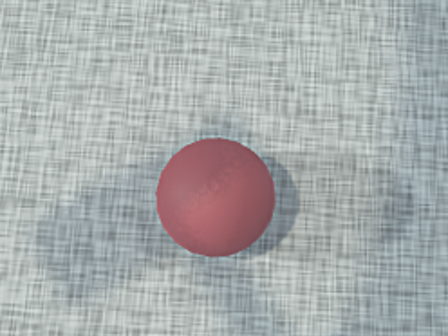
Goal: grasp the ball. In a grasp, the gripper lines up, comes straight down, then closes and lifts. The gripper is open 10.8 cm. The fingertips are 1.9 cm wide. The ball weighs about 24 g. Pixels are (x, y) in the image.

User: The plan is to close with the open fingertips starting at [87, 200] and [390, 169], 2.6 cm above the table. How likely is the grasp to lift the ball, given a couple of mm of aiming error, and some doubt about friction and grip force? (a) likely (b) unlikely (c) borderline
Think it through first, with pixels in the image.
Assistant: Way in: clear.
The fingers overlap it by 1.7 cm from their tips.
Width at the pads: 4.0 cm
Once gripped, the pads press on it about 10° from head-on.
Weight: about 24 g
Center of mass: [215, 197], 0.3 cm horizontally from the middle of where it's gripped
The pads can hold that.
Answer: a
